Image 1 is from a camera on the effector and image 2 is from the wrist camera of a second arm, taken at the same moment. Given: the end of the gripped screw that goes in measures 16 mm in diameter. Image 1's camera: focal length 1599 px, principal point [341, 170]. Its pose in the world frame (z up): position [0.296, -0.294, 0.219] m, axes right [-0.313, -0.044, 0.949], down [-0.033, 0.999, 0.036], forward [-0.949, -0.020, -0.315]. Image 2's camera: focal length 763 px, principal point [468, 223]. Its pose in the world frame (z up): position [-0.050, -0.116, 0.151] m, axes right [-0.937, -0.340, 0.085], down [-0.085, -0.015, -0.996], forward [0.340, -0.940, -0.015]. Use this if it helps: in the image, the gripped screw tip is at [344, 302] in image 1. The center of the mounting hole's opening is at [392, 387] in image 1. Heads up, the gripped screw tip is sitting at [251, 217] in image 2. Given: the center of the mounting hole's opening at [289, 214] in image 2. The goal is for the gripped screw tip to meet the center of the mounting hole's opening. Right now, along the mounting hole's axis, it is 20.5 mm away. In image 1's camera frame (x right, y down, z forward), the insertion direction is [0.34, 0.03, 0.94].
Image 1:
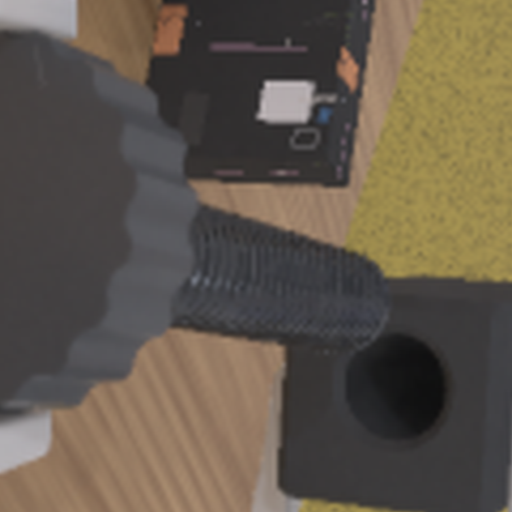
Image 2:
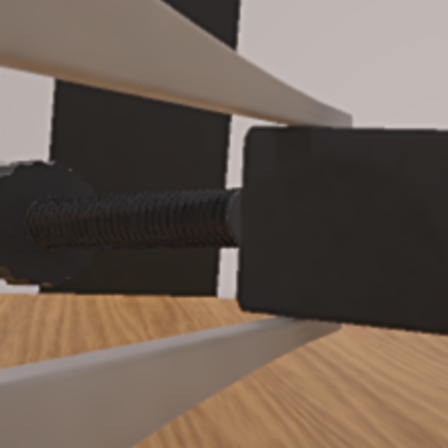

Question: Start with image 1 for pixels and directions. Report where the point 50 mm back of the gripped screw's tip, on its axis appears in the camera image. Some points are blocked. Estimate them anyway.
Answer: [182, 264]
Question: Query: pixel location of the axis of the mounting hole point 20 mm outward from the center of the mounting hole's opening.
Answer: [351, 400]
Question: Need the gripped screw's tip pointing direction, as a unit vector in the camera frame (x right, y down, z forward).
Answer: [0.40, 0.17, 0.90]
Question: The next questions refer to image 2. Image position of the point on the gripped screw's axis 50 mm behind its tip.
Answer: [117, 221]
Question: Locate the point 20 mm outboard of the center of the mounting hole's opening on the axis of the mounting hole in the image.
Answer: [216, 209]
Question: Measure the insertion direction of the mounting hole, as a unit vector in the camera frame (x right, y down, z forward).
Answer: [0.94, 0.06, -0.34]
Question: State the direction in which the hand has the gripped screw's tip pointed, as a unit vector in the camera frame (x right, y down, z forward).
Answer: [0.89, -0.02, -0.46]
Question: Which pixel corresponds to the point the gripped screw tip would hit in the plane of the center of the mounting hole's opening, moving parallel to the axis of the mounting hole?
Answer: [322, 222]
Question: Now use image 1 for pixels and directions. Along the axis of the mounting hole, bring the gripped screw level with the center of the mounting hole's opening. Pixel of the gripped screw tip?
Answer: [386, 296]
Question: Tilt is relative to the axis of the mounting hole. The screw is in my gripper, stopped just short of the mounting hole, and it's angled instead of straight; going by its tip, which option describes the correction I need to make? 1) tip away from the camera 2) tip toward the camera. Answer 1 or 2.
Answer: 1
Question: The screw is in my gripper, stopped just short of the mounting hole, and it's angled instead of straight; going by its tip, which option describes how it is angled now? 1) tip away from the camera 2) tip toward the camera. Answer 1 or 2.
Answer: 2
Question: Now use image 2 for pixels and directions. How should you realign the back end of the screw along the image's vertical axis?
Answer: Tilt it up
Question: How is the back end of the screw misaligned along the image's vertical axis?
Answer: Tilted down
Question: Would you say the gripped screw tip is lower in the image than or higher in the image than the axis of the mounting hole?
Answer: lower
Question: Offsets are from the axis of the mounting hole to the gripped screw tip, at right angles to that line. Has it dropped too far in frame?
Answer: Yes
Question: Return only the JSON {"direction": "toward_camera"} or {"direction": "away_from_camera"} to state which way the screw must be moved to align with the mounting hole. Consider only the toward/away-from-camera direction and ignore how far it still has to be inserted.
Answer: {"direction": "toward_camera"}
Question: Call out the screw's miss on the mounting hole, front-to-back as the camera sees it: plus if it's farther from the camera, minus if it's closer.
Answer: +14.7 mm
